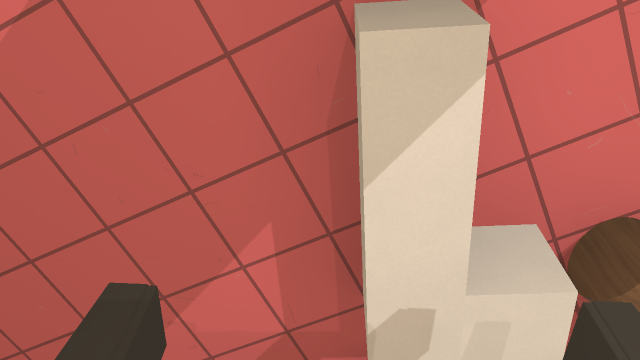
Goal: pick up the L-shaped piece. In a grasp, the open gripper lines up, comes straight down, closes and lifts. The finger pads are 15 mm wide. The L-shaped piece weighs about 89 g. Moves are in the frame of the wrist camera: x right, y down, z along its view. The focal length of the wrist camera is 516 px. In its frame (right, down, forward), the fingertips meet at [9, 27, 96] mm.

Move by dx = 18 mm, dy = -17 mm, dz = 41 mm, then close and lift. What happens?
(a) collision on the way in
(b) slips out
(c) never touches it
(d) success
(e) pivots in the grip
d

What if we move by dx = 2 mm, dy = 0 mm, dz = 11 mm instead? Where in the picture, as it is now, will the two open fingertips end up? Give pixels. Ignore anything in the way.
[190, 301] and [555, 315]

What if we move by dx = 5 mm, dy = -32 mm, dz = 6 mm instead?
[199, 145] and [584, 158]

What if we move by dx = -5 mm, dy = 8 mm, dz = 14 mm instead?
[161, 334] and [516, 348]
